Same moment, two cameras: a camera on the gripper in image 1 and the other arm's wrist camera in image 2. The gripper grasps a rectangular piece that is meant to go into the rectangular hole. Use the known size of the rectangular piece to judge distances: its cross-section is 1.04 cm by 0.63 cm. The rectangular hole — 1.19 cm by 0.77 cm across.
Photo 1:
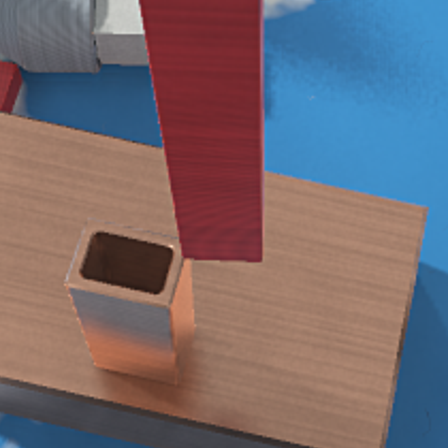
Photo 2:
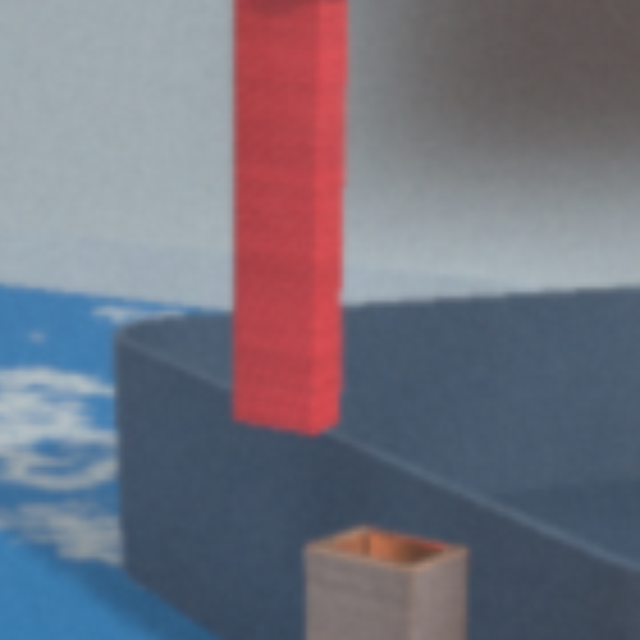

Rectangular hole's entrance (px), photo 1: [127, 261]
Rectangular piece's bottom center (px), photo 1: [223, 239]
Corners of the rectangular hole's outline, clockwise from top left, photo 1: [95, 229], [175, 247], [161, 294], [79, 276]
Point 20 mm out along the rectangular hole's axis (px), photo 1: [113, 190]
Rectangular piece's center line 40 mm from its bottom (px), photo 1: [205, 24]
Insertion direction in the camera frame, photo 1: [-0.07, 0.38, 0.92]
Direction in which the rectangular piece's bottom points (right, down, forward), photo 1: [-0.03, 0.42, 0.91]
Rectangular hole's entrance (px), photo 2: [386, 546]
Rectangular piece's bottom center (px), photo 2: [286, 420]
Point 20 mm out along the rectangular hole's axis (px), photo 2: [387, 369]
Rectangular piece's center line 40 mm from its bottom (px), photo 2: [290, 49]
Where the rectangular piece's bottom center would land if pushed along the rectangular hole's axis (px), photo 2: [287, 526]
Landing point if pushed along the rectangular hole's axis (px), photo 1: [223, 280]

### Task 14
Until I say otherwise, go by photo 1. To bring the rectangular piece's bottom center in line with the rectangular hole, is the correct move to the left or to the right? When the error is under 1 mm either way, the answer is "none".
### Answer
Left

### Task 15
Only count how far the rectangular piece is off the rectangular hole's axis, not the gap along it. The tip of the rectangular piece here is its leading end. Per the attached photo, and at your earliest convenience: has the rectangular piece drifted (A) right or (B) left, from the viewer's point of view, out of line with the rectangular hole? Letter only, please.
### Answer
A

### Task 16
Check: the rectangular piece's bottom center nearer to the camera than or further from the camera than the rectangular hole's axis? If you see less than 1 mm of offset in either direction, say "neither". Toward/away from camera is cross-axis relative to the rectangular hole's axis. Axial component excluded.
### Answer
Nearer

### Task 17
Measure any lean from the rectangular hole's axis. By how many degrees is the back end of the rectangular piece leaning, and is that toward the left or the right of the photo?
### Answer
2.3°, toward the left.

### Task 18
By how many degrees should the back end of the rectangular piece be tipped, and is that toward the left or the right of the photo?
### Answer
2.3°, toward the right.

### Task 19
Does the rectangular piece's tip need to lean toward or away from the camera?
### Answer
It needs to lean away from the camera.

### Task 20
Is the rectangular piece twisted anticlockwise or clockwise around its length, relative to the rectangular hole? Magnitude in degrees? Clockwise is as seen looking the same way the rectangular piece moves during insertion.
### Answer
Anticlockwise, 10.2°

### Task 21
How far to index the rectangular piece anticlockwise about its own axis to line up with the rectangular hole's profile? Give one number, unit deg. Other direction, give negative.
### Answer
-10.2

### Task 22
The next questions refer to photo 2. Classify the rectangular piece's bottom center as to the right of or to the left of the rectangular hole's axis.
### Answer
Left
